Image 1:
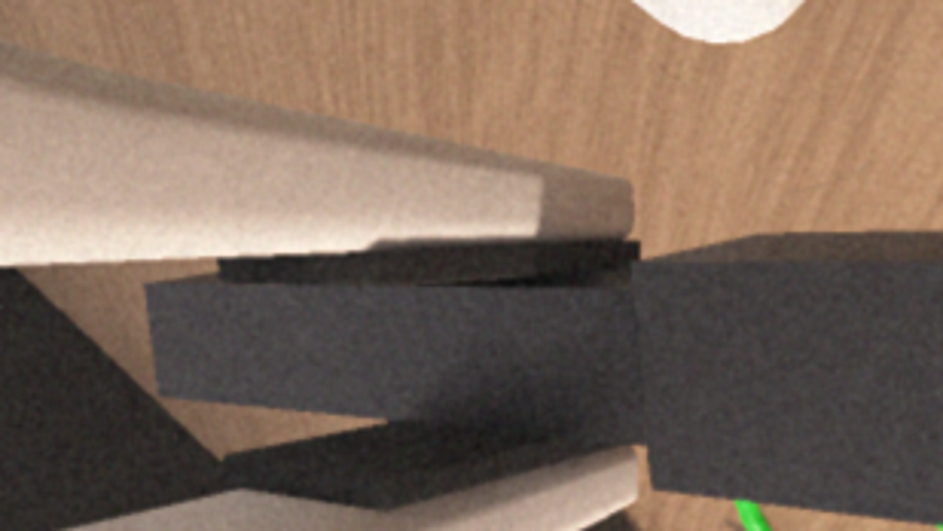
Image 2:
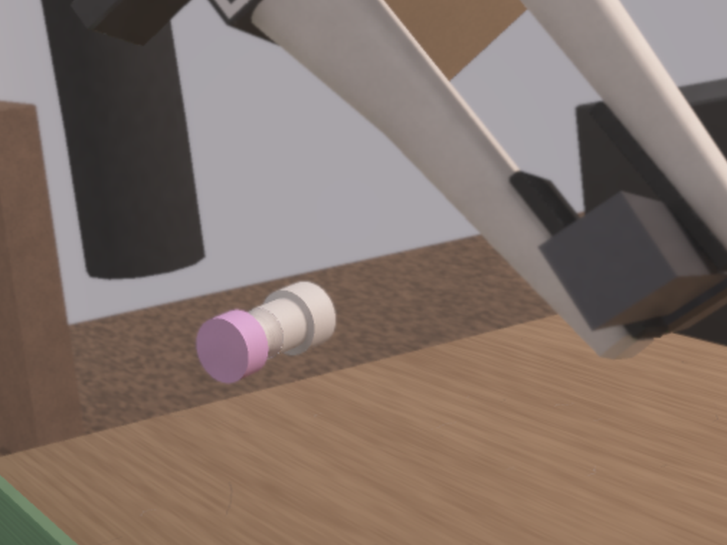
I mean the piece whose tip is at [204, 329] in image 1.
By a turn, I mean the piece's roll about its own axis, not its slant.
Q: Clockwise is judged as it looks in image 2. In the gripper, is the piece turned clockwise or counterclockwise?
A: clockwise

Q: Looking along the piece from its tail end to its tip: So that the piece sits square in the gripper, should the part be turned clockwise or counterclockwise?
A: clockwise
